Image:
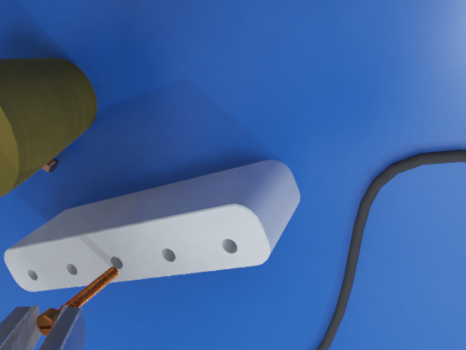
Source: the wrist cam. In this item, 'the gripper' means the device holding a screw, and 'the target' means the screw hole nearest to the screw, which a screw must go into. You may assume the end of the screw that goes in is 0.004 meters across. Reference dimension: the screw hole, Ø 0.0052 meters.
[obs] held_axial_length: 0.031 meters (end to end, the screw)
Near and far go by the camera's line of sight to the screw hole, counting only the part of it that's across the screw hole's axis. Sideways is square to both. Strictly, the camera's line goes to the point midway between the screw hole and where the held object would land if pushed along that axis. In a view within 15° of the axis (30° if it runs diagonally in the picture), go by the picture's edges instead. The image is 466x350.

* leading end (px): (114, 271)
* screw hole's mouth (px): (116, 262)
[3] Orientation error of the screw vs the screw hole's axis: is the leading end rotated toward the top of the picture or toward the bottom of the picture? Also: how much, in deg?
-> down, 4°
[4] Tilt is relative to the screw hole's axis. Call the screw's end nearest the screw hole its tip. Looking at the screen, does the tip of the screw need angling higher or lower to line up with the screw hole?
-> Higher
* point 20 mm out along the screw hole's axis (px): (76, 301)
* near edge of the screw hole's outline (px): (120, 259)
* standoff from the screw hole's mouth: 2 mm
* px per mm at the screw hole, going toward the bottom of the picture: 2.9
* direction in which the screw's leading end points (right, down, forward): [0.39, -0.26, 0.88]
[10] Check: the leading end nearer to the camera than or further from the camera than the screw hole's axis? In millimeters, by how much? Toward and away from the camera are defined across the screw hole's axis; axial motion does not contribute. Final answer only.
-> further, 2 mm
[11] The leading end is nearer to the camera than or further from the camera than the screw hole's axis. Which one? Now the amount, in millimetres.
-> further, 2 mm
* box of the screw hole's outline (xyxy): [110, 256, 122, 269]
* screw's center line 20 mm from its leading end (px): (72, 305)
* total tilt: 6°
